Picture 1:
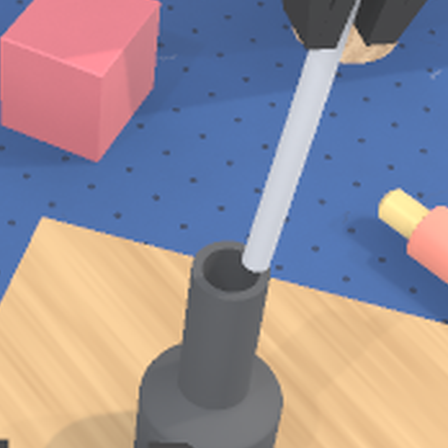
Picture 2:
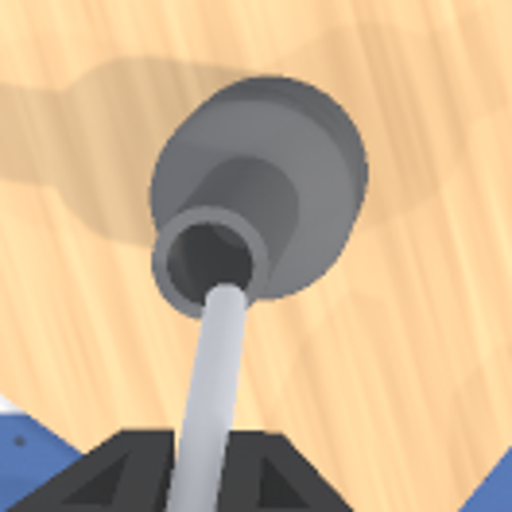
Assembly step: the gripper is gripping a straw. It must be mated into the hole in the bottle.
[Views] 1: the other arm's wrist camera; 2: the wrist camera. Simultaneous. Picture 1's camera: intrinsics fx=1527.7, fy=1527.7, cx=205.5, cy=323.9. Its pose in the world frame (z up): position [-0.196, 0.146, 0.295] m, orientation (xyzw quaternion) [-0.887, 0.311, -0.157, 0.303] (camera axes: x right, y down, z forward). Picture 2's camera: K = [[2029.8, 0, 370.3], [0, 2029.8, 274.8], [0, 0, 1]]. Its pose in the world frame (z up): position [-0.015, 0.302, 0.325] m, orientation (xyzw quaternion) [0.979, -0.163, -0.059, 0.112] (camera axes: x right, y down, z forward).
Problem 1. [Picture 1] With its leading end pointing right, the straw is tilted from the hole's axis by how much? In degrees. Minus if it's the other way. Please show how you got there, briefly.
Leading end at (255, 261)
30 mm back along its center line: (299, 131)
If it were straight, that would be at (278, 130)
The difference has a component of 20.6 px right
At about 6.56 px/mm, that's 20.6 / 6.56 = 3.1 mm
Its rear end leans asin(3.1 / 30) = 6° that way, so its leading end points left
Answer: -6

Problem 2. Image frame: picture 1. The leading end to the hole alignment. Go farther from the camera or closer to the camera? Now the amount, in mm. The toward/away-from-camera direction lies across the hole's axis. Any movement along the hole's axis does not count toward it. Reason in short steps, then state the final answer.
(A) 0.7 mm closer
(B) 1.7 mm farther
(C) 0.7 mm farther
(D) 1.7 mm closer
Picture 1: leading end at (255, 261), hole at (231, 270)
Picture 2: leading end at (226, 304), hole at (209, 264)
Let g be the gap along the axis, d the offset away from picture 1's camera, and s the offset to the right in picture 1
s ≈ 3.9 mm
In picture 1 it looks 2.1 mm out along the axis: 0.67 g + 0.74 d - 0.01 s = 2.1
In picture 2 it looks 2.7 mm out along the axis: 0.28 g - 0.96 d - 0.08 s = 2.7
Solving: g = 5.0 mm, d = -1.7 mm
Answer: B

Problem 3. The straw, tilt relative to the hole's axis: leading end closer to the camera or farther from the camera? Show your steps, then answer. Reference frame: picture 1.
If it were straight, the straw would be seen about 43° from end-on
It's seen about 44° from end-on
Its rear end leans 44 - 43 = 1° farther from the camera, so its leading end points closer to the camera
Answer: closer

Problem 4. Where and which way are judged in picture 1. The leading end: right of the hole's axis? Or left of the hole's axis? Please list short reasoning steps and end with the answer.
Leading end at (255, 261), hole at (231, 270)
Gap along the axis ≈ 5.0 mm
Pushed straight in, it lands at (252, 281)
Its miss has a component of 22.7 px right
Scale that way ≈ 5.87 px/mm
Offset = 22.7 / 5.87 = 3.9 mm
Answer: right
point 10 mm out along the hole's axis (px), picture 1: (237, 230)
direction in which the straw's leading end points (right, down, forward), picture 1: [-0.20, 0.63, 0.75]
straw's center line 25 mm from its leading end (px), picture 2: (215, 373)
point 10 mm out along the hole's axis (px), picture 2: (195, 285)
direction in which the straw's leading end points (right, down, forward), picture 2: [-0.03, -0.27, 0.96]
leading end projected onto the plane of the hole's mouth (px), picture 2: (232, 293)
